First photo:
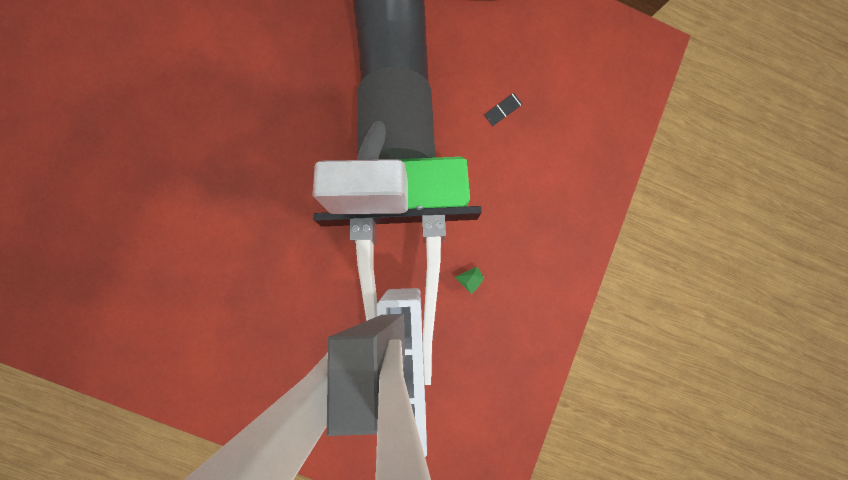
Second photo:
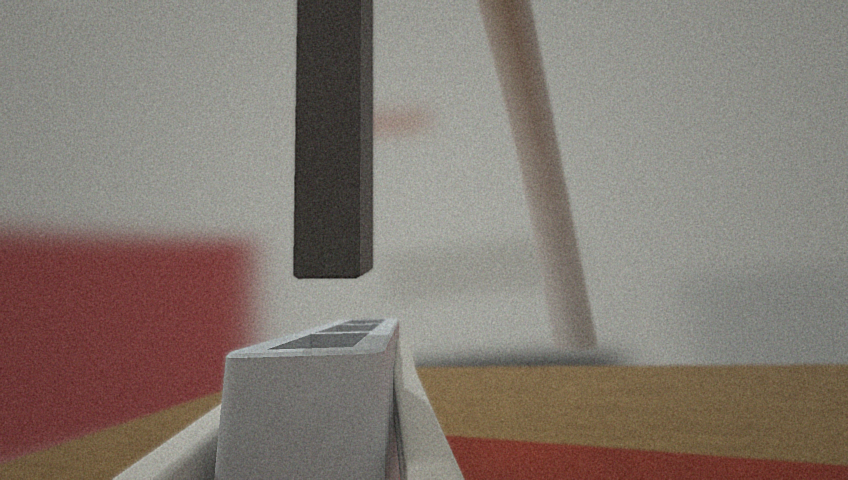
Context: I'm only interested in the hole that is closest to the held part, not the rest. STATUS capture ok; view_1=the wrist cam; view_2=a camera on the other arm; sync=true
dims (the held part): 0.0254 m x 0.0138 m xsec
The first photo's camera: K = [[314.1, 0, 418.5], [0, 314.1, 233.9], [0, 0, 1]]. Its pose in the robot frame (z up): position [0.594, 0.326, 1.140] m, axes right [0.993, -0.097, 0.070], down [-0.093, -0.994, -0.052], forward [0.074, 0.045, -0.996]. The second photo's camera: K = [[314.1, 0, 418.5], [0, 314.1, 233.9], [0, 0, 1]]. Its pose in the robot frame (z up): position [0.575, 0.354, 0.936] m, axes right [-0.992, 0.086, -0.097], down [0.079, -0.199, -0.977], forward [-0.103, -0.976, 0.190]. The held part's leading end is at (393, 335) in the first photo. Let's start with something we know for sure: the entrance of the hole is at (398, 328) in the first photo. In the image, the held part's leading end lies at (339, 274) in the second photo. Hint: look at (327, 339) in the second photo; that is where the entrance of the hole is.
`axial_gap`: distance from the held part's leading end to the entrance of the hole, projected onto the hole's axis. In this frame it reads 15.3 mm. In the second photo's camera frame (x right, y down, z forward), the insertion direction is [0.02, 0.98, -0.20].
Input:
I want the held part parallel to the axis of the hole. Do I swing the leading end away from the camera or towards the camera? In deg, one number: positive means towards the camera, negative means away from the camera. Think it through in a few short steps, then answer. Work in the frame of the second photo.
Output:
Leading end at (339, 274)
50 mm back along its center line: (341, 78)
If it were straight, that would be at (344, 95)
The difference has a component of 18.5 px towards the camera
At about 2.4 px/mm, that's 18.5 / 2.4 = 7.7 mm
Its rear end leans asin(7.7 / 50) = 9° that way, so its leading end points away from the camera
Answer: +9
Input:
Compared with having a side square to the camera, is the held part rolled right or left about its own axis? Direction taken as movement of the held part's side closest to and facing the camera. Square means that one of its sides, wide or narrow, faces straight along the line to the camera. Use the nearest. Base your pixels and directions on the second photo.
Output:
left
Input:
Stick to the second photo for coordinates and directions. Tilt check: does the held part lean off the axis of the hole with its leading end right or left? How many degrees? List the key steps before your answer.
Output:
Leading end at (339, 274)
50 mm back along its center line: (341, 78)
If it were straight, that would be at (344, 95)
The difference has a component of 4.1 px left
At about 3.86 px/mm, that's 4.1 / 3.86 = 1.1 mm
Its rear end leans asin(1.1 / 50) = 1° that way, so its leading end points right
Answer: right, 1°
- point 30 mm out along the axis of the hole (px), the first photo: (395, 342)
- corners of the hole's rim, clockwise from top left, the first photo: (385, 307), (410, 306), (412, 349), (387, 350)
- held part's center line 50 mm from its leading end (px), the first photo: (382, 348)
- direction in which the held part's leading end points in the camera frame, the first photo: [0.02, 0.19, 0.98]
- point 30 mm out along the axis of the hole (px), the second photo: (331, 217)
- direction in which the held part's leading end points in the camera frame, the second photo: [0.01, 1.00, -0.05]
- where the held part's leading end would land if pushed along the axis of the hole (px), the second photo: (337, 339)
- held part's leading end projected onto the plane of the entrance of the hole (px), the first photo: (395, 328)
